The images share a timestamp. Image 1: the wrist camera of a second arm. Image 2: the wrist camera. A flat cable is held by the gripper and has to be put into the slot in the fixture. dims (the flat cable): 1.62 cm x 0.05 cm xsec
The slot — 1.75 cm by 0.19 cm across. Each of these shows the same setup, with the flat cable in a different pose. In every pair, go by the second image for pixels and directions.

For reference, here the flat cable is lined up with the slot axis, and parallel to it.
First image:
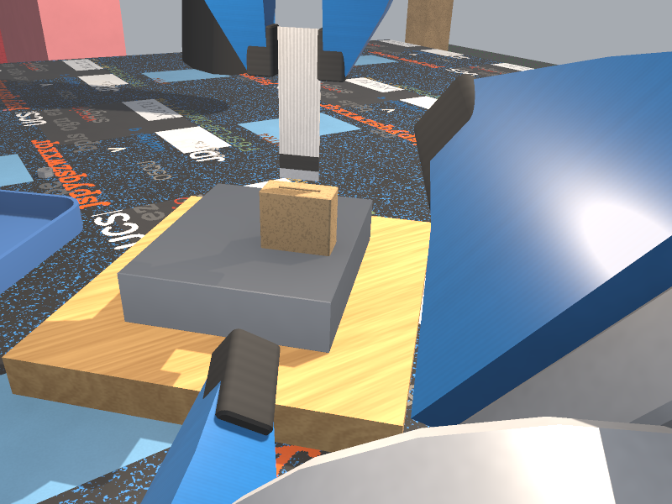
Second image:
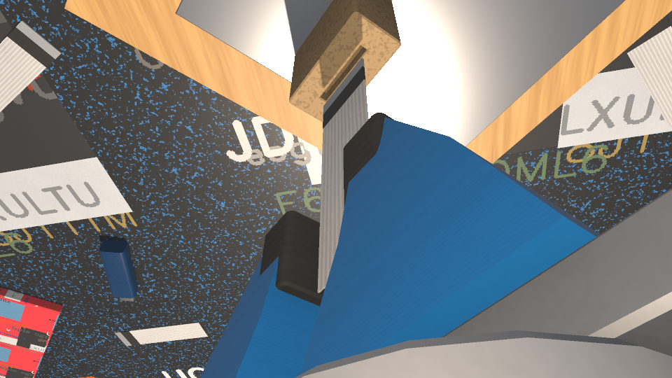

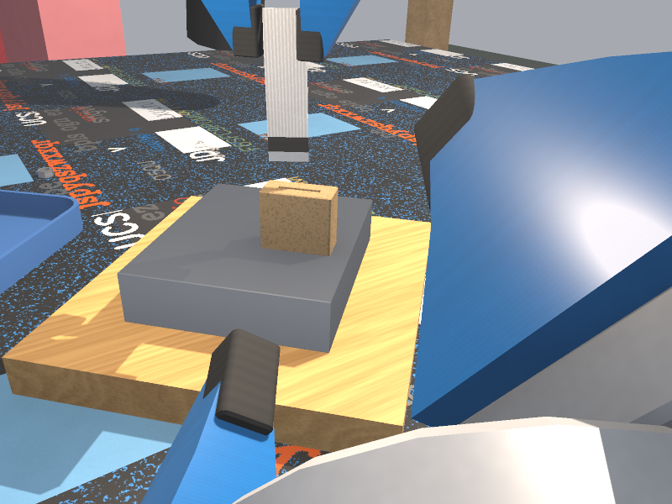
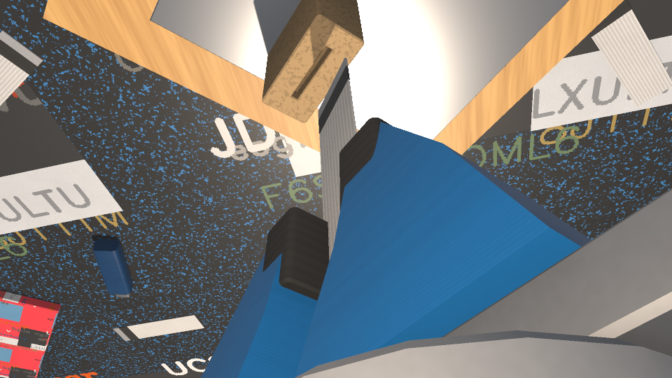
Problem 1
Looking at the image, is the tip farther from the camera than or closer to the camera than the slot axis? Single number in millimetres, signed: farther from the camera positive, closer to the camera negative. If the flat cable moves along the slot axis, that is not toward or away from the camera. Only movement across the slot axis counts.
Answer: -3
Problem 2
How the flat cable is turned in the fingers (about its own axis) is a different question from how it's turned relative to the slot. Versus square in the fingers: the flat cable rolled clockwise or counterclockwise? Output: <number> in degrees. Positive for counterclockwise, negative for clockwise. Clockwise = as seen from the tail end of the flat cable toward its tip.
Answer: 11
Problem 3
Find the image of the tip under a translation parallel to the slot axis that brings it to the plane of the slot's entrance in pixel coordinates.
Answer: (330, 64)

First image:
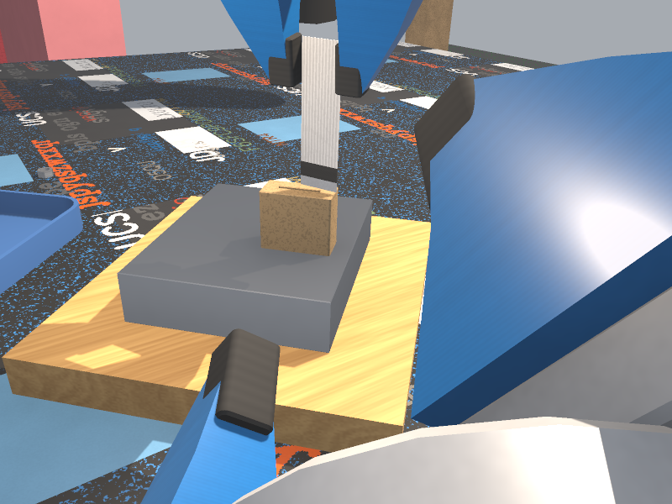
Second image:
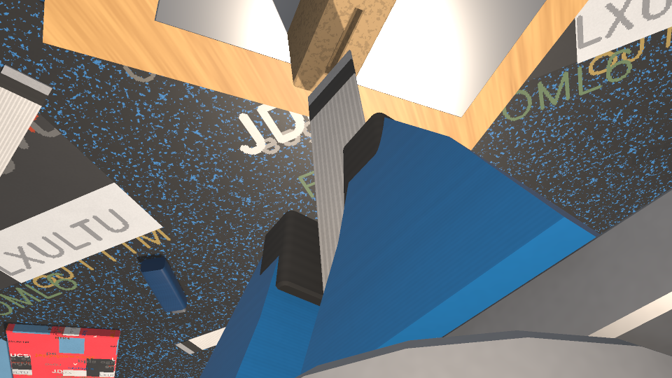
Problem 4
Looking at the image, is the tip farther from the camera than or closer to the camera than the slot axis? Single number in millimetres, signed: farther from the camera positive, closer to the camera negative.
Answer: 6
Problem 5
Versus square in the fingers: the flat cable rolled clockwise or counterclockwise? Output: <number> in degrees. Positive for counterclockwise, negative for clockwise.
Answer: -4
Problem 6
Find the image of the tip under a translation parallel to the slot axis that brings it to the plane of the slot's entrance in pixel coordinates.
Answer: (328, 71)

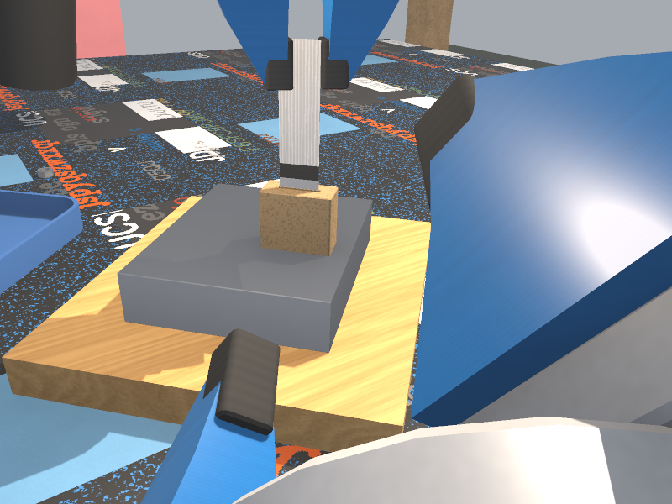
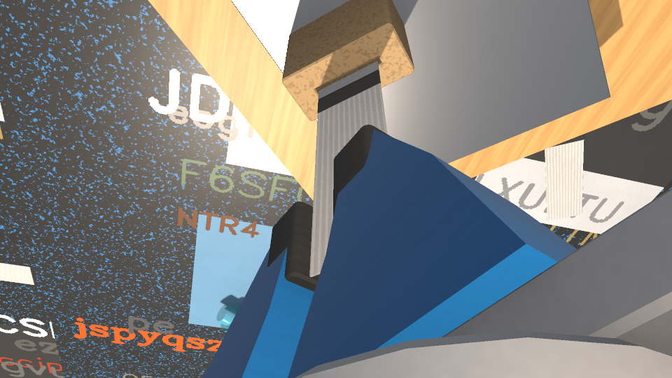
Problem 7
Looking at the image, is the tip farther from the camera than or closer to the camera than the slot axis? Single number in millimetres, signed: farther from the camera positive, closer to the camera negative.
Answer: 0
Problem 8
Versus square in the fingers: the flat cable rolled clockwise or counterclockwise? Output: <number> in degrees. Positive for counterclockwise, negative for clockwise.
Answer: -25
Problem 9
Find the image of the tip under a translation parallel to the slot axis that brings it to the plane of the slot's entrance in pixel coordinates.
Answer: (347, 76)

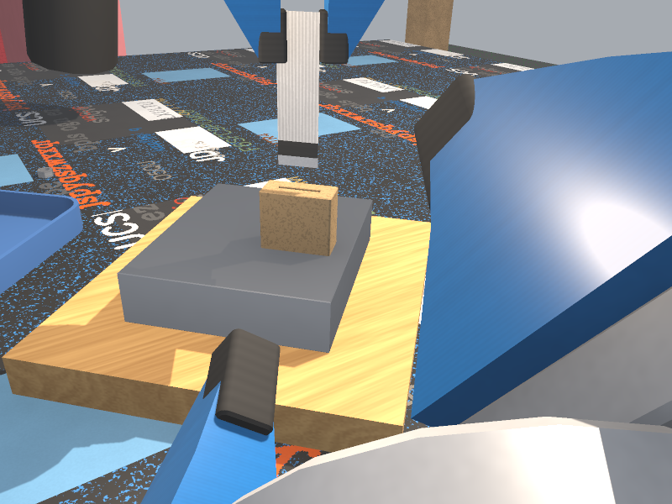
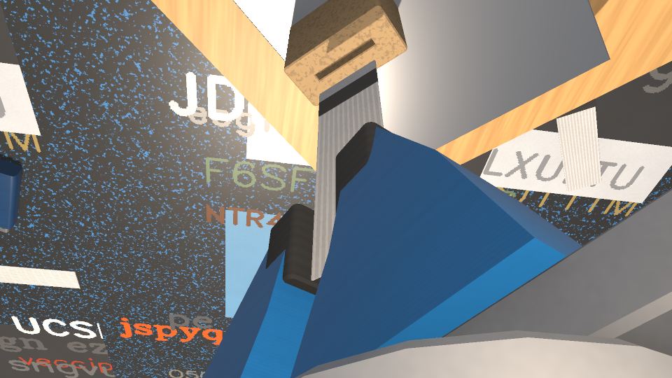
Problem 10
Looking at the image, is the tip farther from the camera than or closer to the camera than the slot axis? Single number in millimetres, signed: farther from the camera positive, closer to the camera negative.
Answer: 0
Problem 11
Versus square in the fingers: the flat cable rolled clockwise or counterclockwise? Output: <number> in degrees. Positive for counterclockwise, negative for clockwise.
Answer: -20
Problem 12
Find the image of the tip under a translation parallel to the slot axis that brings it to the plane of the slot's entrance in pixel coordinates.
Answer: (346, 59)

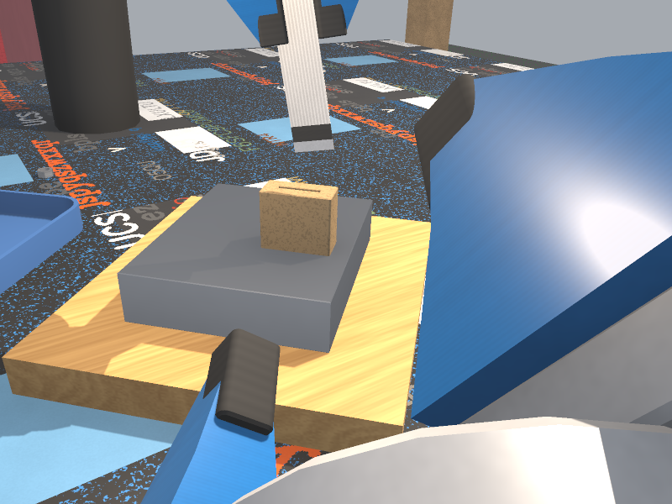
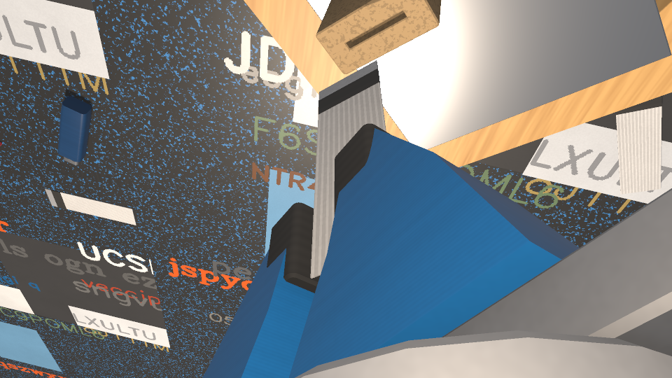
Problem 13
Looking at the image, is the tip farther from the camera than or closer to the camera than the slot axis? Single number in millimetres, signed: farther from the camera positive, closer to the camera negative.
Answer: 5
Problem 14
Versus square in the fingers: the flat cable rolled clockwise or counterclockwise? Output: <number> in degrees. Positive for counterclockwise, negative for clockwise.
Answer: -23
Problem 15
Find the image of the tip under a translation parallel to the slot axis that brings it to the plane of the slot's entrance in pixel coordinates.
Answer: (357, 43)
